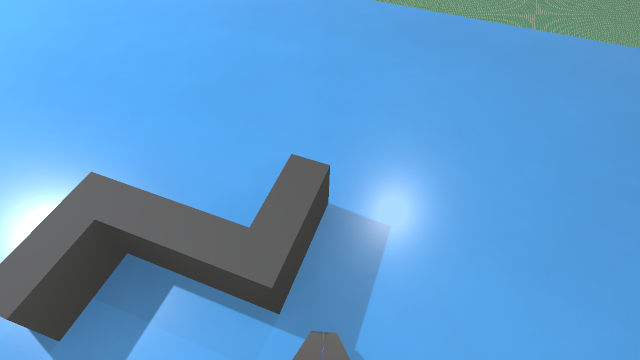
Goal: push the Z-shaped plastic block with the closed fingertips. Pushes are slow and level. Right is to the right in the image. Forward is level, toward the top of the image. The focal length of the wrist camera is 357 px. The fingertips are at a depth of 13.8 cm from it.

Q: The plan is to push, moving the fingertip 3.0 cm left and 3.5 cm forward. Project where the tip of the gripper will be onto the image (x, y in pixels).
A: (256, 256)

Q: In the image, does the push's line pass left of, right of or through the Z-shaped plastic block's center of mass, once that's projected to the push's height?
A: Right of it

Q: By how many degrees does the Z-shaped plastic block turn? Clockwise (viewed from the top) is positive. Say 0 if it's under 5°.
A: -9

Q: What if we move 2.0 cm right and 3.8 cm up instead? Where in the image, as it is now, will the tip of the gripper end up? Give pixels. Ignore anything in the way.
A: (393, 309)
